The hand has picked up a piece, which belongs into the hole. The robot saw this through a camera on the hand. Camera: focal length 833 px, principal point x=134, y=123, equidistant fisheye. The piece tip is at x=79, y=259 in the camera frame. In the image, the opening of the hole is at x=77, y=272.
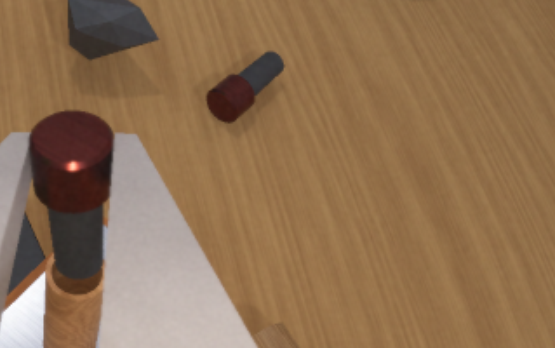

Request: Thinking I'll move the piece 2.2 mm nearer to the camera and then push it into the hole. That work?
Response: No. That move goes the wrong way. Tilt the piece's top 6.2 degrees to the right and 8.2 degrees nearer to the camera, pivoting on its tip. Shift the piece 2.2 mm further from the camera. Then push it straight in.

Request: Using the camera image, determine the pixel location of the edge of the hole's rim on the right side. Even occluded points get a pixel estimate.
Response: x=102, y=274

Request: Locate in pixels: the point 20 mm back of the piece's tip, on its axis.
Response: x=75, y=205

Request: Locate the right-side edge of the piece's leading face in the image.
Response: x=103, y=260

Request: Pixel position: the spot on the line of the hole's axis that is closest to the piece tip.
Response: x=79, y=251

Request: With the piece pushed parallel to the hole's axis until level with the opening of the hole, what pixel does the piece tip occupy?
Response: x=77, y=279
